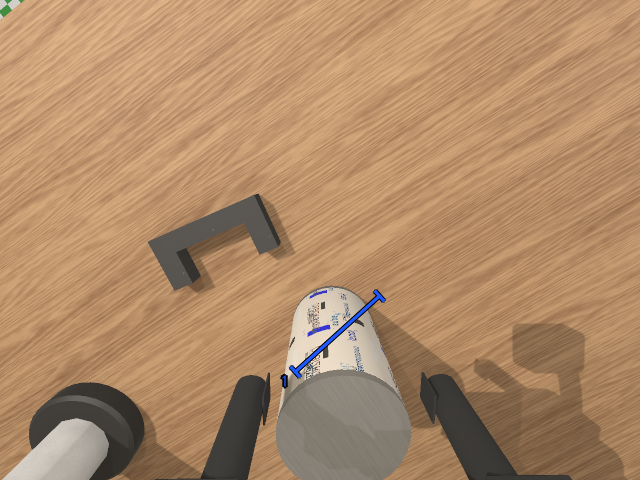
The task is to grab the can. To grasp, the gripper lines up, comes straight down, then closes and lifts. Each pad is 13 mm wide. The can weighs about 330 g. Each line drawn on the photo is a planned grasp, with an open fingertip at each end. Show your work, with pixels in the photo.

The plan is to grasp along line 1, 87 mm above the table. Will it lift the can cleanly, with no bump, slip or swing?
Open fingertips: (295, 371) and (379, 295)
Way in: a finger hits the can at (282, 409).
Answer: No.
